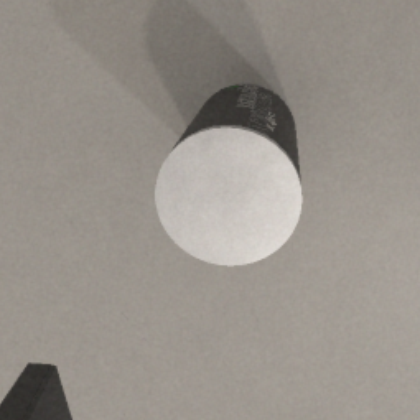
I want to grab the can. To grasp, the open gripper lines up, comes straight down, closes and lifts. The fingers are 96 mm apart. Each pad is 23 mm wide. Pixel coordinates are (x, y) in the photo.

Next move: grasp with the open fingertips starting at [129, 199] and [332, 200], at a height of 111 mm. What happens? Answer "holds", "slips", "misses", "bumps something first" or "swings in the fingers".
holds
